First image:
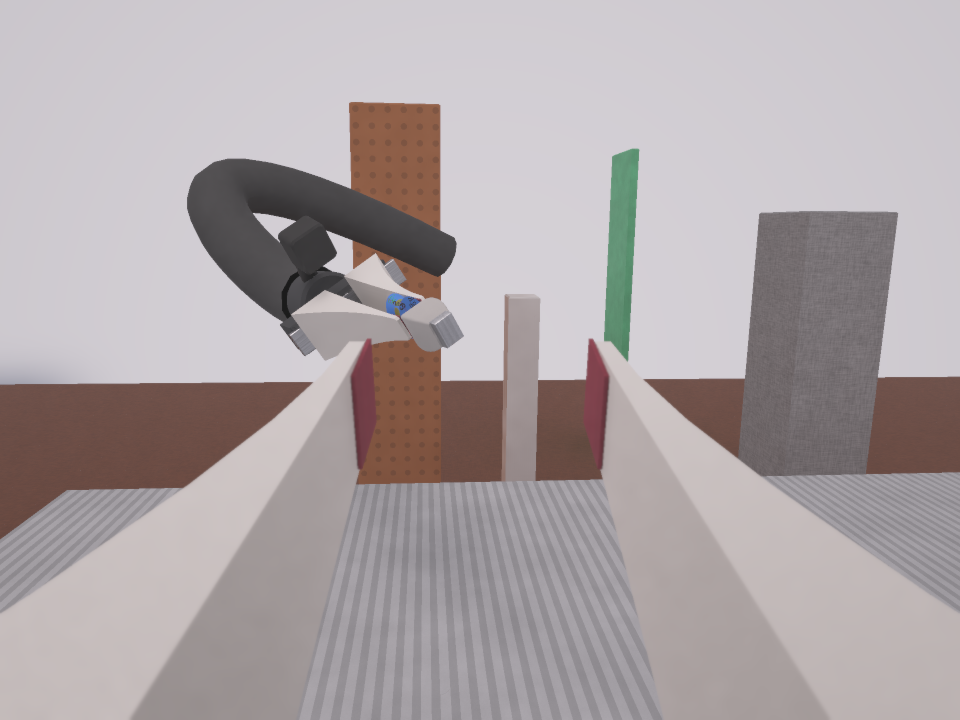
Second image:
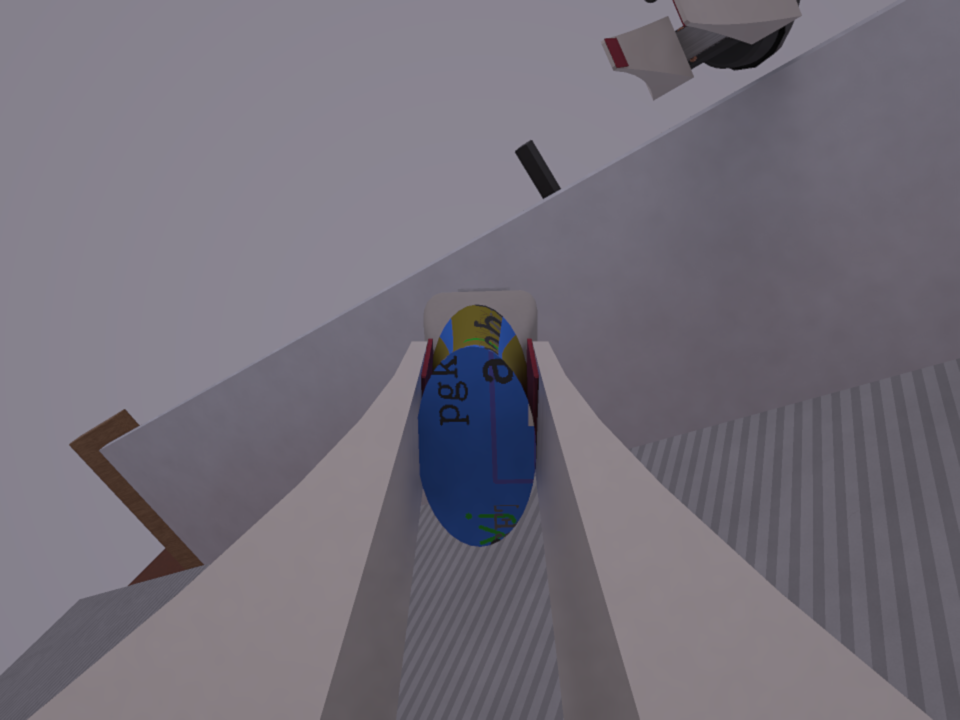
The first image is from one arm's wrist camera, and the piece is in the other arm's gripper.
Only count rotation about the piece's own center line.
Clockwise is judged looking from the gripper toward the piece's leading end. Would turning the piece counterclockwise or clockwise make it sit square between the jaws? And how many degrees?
2.1 degrees clockwise

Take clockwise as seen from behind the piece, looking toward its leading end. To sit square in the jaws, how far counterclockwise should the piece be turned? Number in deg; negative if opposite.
-2.1
